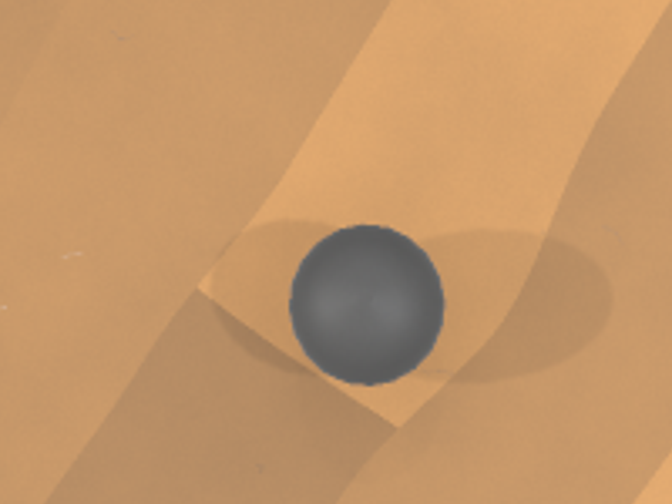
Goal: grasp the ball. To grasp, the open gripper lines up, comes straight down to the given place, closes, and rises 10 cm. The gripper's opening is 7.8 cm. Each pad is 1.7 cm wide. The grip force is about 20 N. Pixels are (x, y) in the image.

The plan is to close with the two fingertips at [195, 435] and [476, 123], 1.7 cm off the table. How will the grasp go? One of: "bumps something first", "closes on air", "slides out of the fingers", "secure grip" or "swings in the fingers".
secure grip
